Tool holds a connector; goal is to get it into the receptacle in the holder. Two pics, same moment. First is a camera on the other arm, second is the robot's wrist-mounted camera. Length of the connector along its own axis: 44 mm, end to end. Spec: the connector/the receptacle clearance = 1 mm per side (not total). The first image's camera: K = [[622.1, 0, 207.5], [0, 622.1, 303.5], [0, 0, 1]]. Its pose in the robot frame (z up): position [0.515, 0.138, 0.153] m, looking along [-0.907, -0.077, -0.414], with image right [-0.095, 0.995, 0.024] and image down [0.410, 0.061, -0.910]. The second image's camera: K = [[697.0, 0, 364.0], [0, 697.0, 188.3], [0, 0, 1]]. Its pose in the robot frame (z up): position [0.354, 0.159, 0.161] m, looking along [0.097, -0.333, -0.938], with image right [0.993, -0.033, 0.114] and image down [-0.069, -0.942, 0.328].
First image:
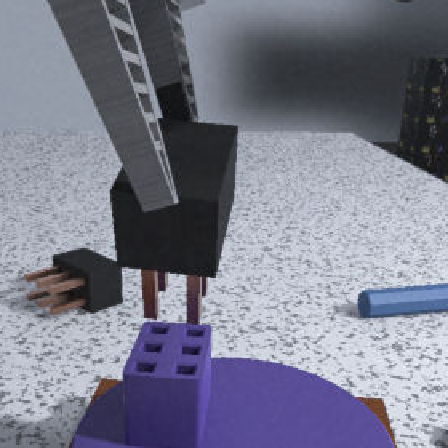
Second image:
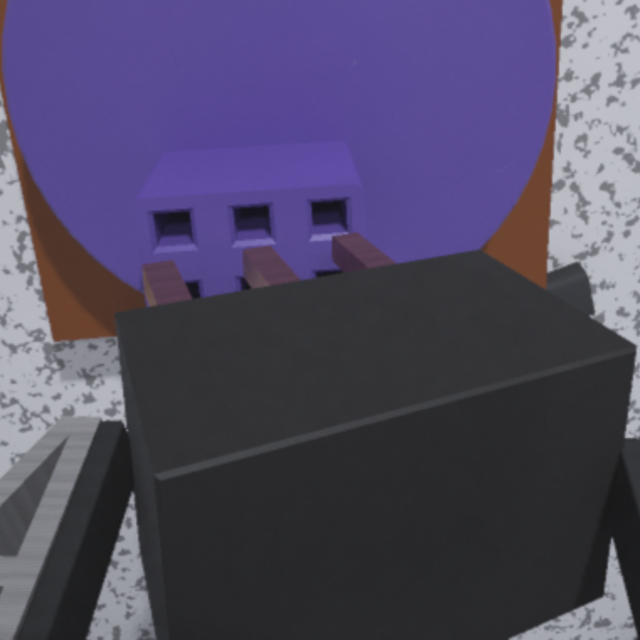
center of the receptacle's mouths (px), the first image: (170, 347)
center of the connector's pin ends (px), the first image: (180, 289)
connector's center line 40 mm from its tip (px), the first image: (179, 169)
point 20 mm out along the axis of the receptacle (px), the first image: (170, 288)
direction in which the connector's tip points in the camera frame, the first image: [-0.02, 0.74, 0.68]
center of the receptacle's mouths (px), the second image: (255, 260)
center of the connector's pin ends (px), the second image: (258, 304)
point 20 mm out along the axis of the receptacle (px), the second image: (250, 325)
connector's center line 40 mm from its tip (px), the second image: (402, 512)
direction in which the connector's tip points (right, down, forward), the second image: [-0.41, -0.26, 0.87]
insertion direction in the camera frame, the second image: [-0.11, -0.33, 0.94]
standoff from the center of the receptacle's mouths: 20.4 mm
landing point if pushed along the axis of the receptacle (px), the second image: (262, 240)
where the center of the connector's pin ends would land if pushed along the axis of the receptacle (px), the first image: (180, 350)
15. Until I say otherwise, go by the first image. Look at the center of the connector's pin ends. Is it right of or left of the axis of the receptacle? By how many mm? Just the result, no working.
right, 3.0 mm
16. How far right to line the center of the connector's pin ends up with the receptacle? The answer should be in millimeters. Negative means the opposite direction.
-3.0
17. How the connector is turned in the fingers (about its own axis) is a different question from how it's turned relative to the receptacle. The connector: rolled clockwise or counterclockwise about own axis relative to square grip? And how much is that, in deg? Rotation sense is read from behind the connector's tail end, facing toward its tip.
counterclockwise, 1°
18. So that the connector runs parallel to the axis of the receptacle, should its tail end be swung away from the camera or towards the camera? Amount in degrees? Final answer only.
away, 18°
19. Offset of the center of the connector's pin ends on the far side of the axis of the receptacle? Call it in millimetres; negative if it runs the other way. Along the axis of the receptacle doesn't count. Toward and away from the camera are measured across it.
-1.8
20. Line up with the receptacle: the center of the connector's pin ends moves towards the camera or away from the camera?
away
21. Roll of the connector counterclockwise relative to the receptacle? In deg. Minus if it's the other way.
-3
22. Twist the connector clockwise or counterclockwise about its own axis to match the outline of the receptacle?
counterclockwise
